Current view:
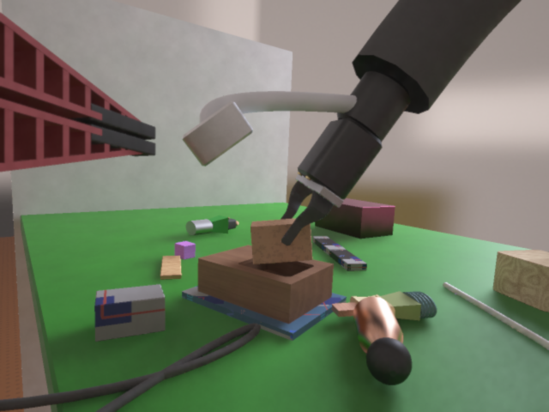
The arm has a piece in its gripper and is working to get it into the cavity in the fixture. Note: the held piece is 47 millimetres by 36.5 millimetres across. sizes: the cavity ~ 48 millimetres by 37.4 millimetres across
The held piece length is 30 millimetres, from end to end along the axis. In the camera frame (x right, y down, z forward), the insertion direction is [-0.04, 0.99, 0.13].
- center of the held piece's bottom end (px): (281, 257)
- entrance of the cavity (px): (276, 264)
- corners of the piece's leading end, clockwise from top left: (254, 254), (307, 250), (313, 260), (252, 264)
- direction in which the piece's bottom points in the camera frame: [0.07, 0.99, 0.07]
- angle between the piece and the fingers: 39 degrees
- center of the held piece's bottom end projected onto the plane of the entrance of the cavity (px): (281, 263)

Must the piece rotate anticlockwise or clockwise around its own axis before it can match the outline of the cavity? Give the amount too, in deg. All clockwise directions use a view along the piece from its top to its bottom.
37 degrees clockwise

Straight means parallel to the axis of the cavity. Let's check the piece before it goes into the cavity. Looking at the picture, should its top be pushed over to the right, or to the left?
Right

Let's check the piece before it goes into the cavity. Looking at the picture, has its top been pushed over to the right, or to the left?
Left

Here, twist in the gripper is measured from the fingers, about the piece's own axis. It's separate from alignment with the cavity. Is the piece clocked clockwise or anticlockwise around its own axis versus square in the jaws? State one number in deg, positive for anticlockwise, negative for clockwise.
-5

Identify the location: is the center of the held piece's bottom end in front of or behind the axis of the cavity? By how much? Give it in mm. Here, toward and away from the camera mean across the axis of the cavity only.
Unclear from this view: probably between 6 mm in front and 7 mm behind. I'd look again from closer, or from another side.

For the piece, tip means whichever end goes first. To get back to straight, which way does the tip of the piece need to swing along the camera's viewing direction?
Away from the camera

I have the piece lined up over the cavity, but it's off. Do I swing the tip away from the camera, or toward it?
Away from the camera.
